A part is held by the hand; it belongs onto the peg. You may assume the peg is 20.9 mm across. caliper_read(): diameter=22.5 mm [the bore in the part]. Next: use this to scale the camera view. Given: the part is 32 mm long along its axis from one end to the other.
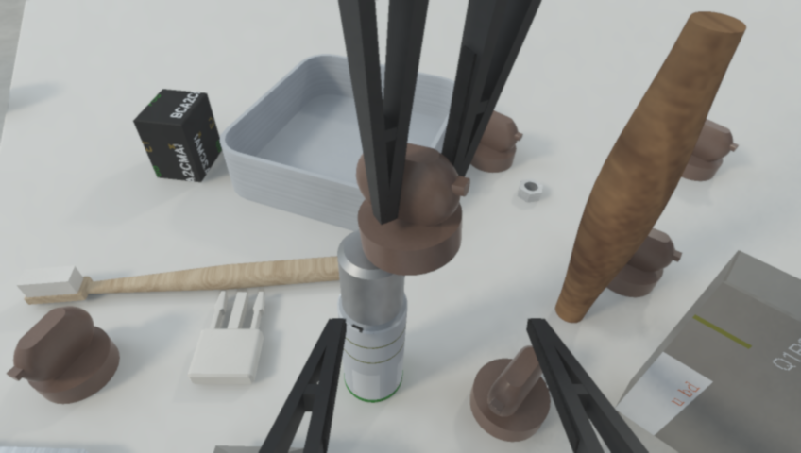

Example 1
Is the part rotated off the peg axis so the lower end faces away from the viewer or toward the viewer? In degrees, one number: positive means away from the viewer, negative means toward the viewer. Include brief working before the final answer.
Lower end at (411, 238)
20 mm back along its center line: (407, 186)
If it were straight, that would be at (415, 187)
The difference has a component of 1.7 px away from the viewer
At about 2.43 px/mm, that's 1.7 / 2.43 = 0.7 mm
Its top leans asin(0.7 / 20) = 2° that way, so its lower end points toward the viewer
=> -2
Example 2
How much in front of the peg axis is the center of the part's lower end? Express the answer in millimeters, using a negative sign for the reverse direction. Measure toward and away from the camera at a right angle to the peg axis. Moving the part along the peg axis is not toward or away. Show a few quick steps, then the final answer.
Lower end at (411, 238), peg at (371, 247)
Gap along the axis ≈ 1.8 mm
Pushed straight on, it lands at (411, 242)
Its miss has a component of 6.8 px away from the viewer
Scale that way ≈ 2.47 px/mm
Offset = 6.8 / 2.47 = 2.8 mm
=> -2.8
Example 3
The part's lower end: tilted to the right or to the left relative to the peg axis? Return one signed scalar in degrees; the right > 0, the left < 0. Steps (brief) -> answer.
Lower end at (411, 238)
20 mm back along its center line: (407, 186)
If it were straight, that would be at (415, 187)
The difference has a component of 7.9 px to the left
At about 3.71 px/mm, that's 7.9 / 3.71 = 2.1 mm
Its top leans asin(2.1 / 20) = 6° that way, so its lower end points to the right
=> 6
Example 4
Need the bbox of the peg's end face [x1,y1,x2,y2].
[343, 227, 400, 269]
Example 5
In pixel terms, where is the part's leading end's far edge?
(411, 205)
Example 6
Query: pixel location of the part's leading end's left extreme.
(362, 240)
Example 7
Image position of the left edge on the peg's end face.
(343, 246)
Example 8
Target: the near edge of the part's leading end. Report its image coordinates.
(411, 276)
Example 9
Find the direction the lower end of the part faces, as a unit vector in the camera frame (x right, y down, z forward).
[0.07, 0.72, 0.69]
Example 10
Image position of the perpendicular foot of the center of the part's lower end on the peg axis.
(371, 243)
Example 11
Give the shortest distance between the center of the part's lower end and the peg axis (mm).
12.0 mm
